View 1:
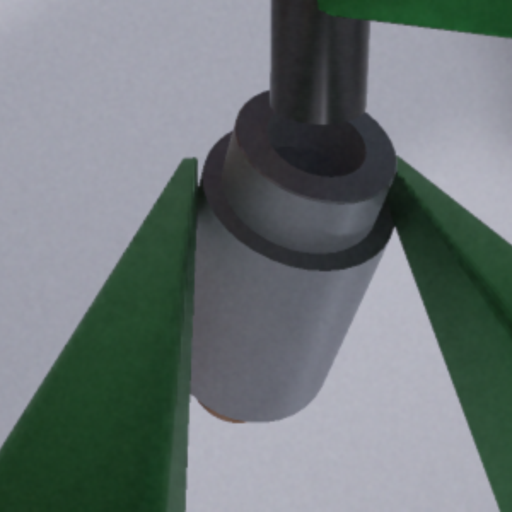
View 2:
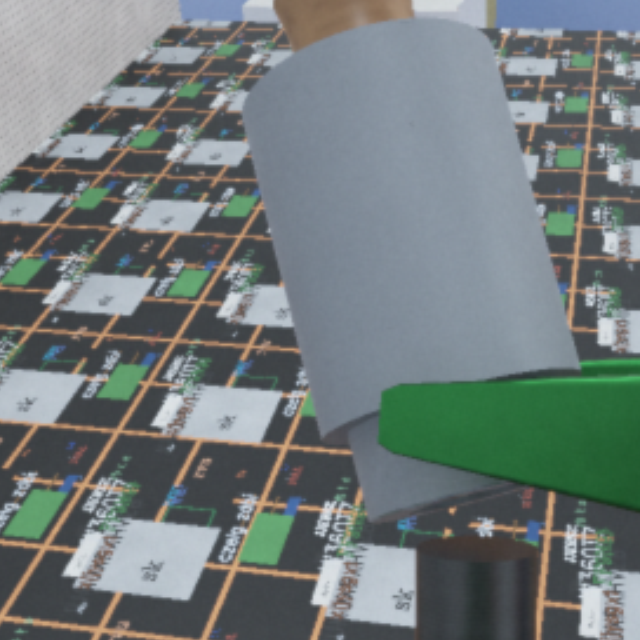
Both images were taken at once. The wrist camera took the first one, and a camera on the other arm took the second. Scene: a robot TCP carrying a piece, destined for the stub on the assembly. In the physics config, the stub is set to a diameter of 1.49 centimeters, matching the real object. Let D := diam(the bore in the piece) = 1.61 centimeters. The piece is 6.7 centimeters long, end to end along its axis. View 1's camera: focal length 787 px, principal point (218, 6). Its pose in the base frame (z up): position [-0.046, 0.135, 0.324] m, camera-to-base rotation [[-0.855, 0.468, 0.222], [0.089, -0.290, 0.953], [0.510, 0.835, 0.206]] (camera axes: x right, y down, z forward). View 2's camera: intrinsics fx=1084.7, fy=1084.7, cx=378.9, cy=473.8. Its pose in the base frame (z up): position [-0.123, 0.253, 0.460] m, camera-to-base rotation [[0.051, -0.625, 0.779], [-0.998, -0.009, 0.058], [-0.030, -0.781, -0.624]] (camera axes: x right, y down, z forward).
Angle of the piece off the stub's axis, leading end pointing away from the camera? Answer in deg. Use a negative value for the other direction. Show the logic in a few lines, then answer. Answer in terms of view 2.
If it were straight, the piece would be seen about 80° from end-on
It's seen about 93° from end-on
Its tail end leans 93 - 80 = 13° away from the camera, so its leading end points towards the camera
Answer: -13
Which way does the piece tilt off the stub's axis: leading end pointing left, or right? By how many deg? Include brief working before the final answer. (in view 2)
Leading end at (474, 497)
50 mm back along its center line: (374, 113)
If it were straight, that would be at (479, 67)
The difference has a component of 109.6 px left
At about 8.3 px/mm, that's 109.6 / 8.3 = 13.2 mm
Its tail end leans asin(13.2 / 50) = 15° that way, so its leading end points right
Answer: 15 degrees right
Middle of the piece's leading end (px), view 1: (316, 139)
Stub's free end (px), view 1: (317, 103)
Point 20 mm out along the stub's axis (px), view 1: (314, 216)
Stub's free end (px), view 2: (476, 548)
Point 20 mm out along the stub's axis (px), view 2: (479, 384)
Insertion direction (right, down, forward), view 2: [0.00, 0.99, 0.15]
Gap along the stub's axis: 6.3 mm
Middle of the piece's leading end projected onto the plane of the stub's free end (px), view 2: (473, 548)
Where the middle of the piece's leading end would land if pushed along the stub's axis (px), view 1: (317, 102)
